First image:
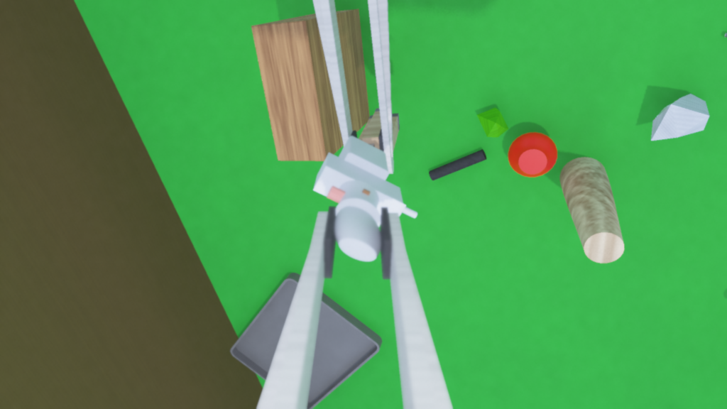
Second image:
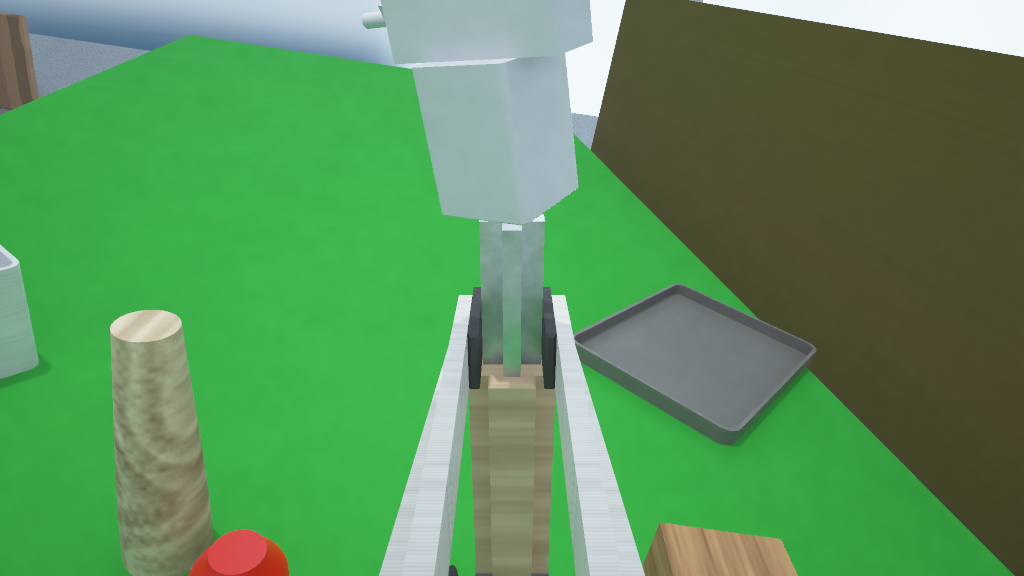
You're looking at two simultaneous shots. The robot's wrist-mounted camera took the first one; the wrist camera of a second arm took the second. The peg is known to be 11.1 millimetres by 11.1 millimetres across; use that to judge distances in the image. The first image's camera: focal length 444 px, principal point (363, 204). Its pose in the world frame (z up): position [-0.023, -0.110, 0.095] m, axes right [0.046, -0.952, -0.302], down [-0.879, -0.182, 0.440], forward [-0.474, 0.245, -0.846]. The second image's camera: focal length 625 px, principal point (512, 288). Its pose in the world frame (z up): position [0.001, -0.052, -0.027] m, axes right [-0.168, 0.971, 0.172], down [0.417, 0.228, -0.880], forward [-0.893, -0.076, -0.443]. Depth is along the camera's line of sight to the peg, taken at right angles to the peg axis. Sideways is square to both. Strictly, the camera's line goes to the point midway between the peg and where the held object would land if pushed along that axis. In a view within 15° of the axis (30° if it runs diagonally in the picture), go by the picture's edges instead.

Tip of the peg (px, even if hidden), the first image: (363, 177)
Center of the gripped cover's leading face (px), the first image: (359, 161)
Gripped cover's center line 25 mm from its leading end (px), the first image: (358, 185)
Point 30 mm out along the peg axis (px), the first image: (351, 207)
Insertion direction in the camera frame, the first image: [0.14, -0.41, 0.90]
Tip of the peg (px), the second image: (512, 217)
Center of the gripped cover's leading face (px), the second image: (511, 201)
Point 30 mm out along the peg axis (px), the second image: (511, 28)
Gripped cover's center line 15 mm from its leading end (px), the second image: (496, 102)
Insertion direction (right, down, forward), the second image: [0.00, 0.88, 0.48]
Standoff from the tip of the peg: 6.3 mm
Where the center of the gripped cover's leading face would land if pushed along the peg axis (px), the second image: (511, 239)
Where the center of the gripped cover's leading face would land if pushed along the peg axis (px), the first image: (361, 156)

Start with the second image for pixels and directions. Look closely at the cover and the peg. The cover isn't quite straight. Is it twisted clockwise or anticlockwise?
clockwise

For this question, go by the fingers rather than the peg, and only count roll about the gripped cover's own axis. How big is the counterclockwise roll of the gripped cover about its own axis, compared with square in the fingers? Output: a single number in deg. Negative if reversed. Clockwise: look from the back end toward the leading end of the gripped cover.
-26.7

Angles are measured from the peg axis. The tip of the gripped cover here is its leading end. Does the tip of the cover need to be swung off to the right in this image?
No.

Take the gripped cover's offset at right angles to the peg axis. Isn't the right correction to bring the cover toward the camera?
No

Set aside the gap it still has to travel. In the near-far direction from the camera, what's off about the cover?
It's too near the camera.
